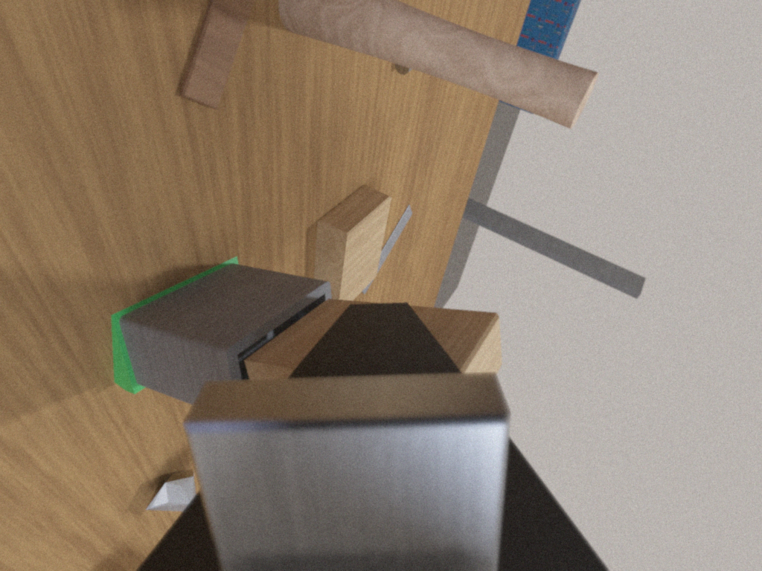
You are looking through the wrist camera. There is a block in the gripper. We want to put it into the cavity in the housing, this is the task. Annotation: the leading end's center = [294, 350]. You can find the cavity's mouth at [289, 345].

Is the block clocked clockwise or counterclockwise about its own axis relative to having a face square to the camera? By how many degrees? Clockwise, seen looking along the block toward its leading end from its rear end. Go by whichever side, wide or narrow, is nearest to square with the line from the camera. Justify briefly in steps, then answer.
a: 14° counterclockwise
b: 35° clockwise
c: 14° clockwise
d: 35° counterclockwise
Across its leading end, its midline runs from [289, 328] to [299, 371]
Square to the camera, that would run from [298, 325] to [290, 374]
So it's rolled about 35° counterclockwise
=> d
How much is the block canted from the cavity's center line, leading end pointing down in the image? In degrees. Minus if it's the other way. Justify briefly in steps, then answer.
Leading end at [294, 350]
10 mm back along its center line: [316, 353]
If it were straight, that would be at [317, 356]
The difference has a component of 2.7 px up in the image
At about 2.87 px/mm, that's 2.7 / 2.87 = 0.9 mm
Its rear end leans asin(0.9 / 10) = 5° that way, so its leading end points down in the image
=> 5
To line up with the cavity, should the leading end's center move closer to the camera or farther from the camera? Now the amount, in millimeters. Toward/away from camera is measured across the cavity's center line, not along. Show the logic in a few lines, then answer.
Leading end at [294, 350], cavity at [289, 345]
Gap along the axis ≈ 2.1 mm
Pushed straight in, it lands at [289, 348]
Its miss has a component of 1.2 px farther from the camera
Scale that way ≈ 1.58 px/mm
Offset = 1.2 / 1.58 = 0.8 mm
=> Closer, 0.8 mm
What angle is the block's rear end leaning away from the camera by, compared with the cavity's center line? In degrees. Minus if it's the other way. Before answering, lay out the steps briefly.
If it were straight, the block would be seen about 56° from end-on
It's seen about 52° from end-on
Its rear end leans 56 - 52 = 4° closer to the camera, so its leading end points farther from the camera
=> -4
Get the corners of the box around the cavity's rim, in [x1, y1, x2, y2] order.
[237, 293, 329, 408]
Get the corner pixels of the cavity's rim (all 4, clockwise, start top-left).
[237, 354], [325, 293], [329, 339], [247, 408]
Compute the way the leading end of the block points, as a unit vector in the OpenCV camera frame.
[-0.87, -0.06, 0.48]
